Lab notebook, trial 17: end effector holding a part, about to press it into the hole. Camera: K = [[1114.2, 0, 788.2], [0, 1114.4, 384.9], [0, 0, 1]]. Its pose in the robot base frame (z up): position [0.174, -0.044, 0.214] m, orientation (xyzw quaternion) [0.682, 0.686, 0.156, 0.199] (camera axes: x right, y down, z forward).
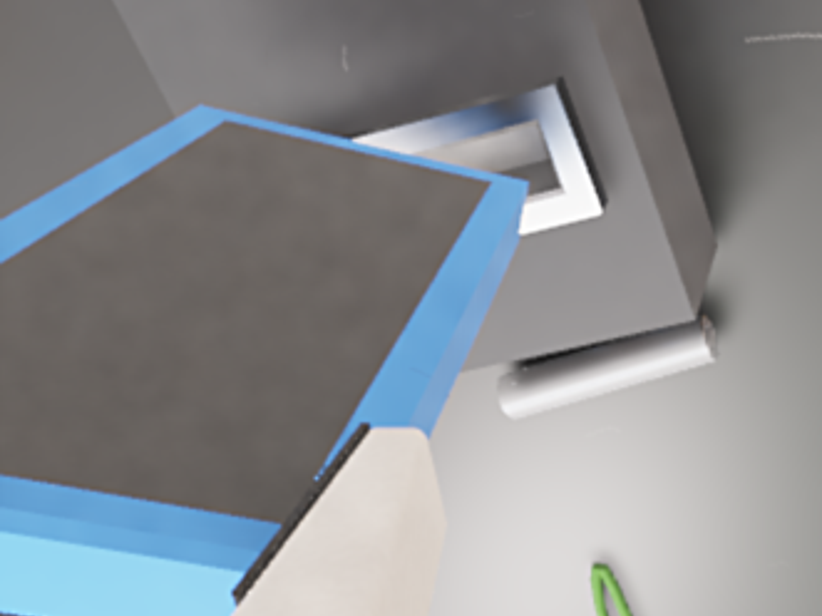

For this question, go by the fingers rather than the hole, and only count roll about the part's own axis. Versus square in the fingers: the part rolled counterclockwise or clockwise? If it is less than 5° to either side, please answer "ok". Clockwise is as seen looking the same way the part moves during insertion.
clockwise
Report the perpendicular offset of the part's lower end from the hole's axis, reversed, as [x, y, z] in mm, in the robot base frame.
[6.5, 2.2, 0.0]
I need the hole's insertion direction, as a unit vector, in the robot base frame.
[0.00, 0.00, -1.00]
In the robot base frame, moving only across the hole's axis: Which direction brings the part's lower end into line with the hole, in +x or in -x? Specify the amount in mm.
+x, 7 mm
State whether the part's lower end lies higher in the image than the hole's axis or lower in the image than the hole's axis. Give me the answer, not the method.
higher
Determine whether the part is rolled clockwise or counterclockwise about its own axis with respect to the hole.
clockwise
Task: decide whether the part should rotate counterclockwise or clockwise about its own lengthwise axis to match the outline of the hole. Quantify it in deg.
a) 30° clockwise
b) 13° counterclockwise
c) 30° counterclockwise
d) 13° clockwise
c
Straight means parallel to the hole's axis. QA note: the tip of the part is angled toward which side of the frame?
Left
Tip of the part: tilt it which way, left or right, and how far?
7° to the right
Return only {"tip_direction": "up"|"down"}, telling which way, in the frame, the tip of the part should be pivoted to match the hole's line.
{"tip_direction": "up"}
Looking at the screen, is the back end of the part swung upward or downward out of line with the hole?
upward
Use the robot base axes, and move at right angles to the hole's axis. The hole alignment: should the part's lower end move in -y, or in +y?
+y
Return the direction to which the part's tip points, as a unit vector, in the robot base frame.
[0.03, -0.12, -0.99]
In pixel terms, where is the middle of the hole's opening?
(408, 195)
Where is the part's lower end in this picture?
(367, 173)
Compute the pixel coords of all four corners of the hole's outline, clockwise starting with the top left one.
(259, 199), (535, 126), (559, 190), (290, 258)
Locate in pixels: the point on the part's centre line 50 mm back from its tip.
(250, 296)
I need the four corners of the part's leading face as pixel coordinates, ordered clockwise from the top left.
(212, 113), (520, 185), (513, 228), (210, 160)
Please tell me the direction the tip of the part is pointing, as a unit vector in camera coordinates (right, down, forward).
[-0.06, -0.46, 0.89]
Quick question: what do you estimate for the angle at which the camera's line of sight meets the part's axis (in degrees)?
23°
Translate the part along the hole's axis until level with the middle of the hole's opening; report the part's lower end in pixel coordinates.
(387, 156)
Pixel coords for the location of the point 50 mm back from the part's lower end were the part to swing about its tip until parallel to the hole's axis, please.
(202, 308)
